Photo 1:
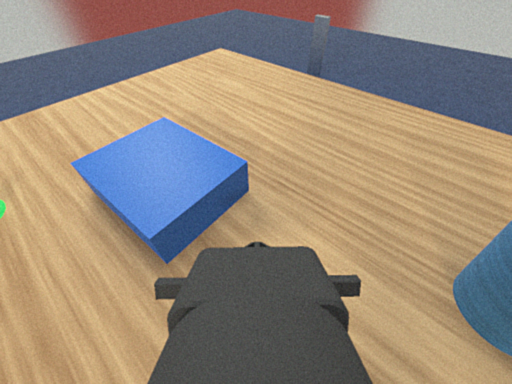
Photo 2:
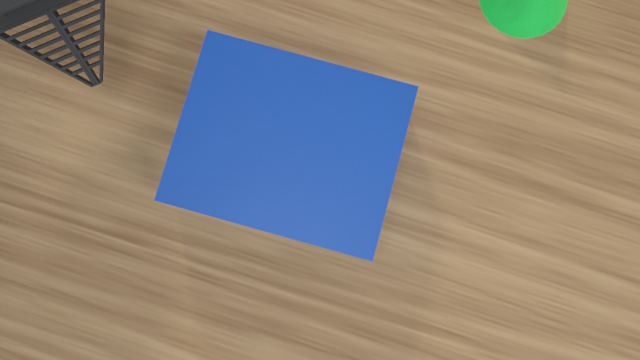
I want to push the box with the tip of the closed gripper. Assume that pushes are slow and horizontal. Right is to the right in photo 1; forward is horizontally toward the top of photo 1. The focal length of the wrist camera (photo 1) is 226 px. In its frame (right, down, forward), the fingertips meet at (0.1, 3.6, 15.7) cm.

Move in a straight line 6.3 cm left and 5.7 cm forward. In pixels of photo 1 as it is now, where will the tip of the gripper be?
(183, 185)

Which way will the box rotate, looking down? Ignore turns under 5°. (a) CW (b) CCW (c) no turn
c

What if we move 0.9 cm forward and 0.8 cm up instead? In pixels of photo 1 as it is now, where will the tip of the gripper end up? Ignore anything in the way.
(256, 227)

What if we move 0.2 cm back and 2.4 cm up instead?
(256, 228)

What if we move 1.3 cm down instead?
(257, 252)

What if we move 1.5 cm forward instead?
(256, 225)

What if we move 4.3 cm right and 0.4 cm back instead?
(319, 248)

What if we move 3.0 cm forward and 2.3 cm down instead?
(257, 226)
